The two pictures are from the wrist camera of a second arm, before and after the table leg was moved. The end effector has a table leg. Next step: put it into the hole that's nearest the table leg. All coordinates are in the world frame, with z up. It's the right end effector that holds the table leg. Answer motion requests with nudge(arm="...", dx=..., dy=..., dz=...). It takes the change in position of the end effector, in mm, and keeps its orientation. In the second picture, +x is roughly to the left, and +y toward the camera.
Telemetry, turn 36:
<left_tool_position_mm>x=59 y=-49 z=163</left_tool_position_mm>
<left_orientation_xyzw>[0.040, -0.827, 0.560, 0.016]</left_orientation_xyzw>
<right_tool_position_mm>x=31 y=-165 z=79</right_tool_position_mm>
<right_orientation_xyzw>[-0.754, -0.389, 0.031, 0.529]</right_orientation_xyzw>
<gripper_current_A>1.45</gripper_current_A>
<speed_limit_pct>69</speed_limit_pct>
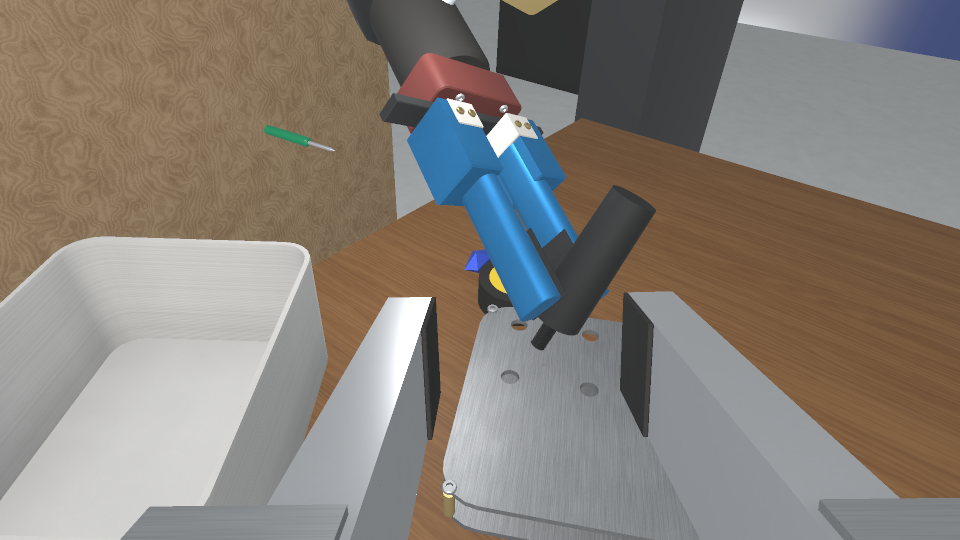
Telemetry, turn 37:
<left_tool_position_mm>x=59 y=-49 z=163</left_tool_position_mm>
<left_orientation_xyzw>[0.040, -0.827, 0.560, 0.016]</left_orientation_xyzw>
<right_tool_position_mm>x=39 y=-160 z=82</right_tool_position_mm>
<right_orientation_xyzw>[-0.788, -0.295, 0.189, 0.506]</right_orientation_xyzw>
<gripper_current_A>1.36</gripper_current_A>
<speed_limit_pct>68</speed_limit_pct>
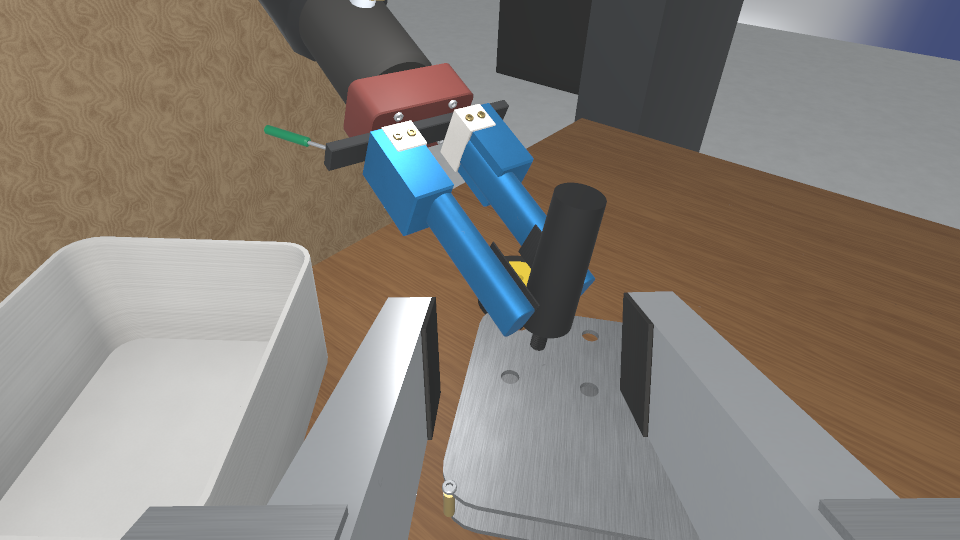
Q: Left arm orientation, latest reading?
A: [0.040, -0.827, 0.560, 0.016]
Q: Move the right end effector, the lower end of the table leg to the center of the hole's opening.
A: nudge(arm="right", dx=13, dy=5, dz=-19)
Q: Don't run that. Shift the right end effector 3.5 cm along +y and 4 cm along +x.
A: nudge(arm="right", dx=40, dy=35, dz=0)
